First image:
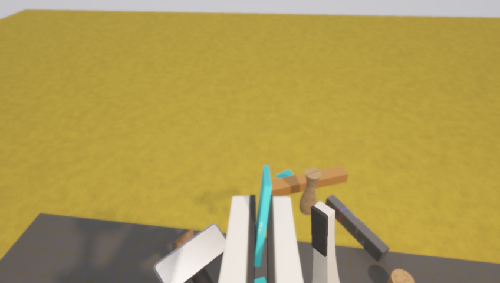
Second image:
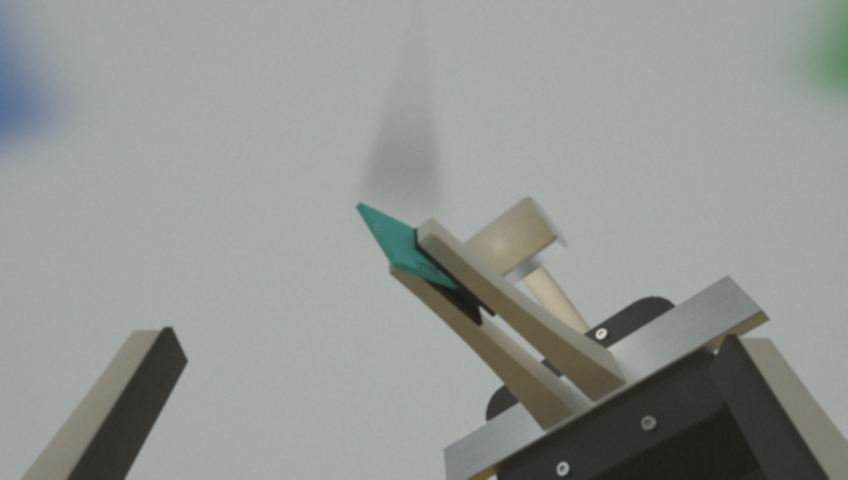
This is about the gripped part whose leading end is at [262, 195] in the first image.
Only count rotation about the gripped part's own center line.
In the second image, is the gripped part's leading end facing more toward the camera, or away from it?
Toward

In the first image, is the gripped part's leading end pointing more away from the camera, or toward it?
Away

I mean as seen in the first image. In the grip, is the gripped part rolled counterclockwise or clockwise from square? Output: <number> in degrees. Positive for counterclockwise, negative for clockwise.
-7

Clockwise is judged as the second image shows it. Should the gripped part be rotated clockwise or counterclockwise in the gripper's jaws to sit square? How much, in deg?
7° clockwise
